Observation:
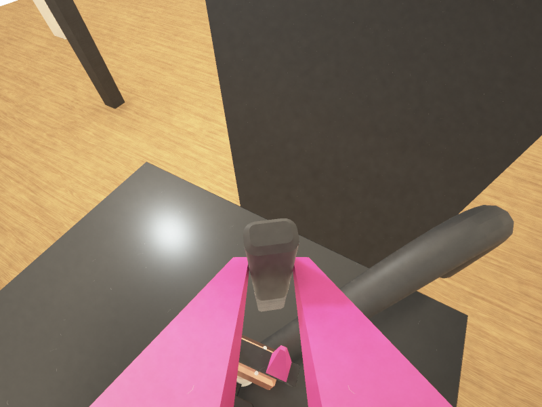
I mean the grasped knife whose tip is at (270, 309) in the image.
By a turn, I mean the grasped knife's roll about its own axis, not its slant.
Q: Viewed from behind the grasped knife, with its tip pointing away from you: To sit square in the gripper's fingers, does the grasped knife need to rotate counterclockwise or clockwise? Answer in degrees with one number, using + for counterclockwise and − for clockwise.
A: -8
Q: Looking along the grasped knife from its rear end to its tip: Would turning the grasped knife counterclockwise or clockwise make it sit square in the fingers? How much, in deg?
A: 8° clockwise
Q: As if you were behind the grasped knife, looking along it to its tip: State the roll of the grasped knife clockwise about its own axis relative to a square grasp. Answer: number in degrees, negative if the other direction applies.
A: -8
